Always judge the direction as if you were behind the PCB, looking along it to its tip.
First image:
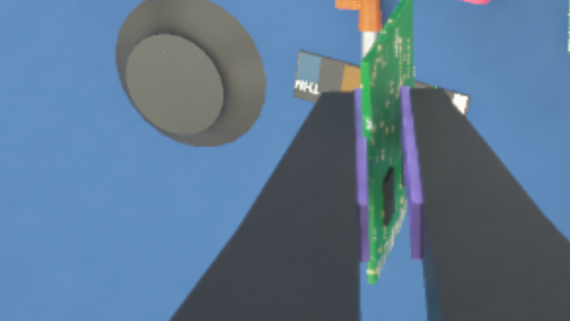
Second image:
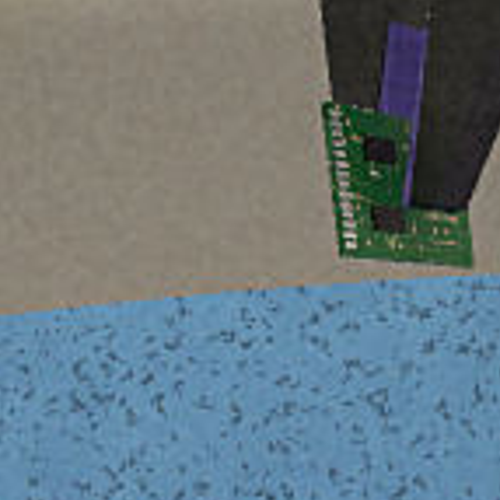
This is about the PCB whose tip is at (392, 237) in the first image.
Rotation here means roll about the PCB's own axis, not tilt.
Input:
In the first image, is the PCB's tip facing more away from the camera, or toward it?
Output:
Away

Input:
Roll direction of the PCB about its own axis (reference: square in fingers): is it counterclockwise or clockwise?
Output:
Clockwise

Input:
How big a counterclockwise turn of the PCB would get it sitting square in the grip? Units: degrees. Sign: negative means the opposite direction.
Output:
+17.5
